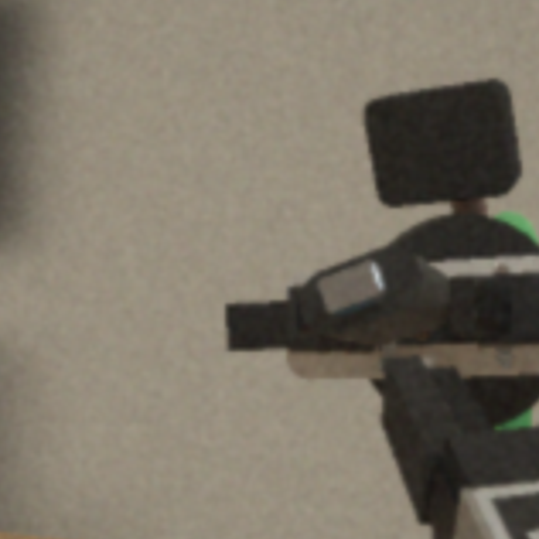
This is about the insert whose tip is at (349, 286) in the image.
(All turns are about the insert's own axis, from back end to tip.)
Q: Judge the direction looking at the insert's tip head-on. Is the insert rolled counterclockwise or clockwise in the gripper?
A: counterclockwise
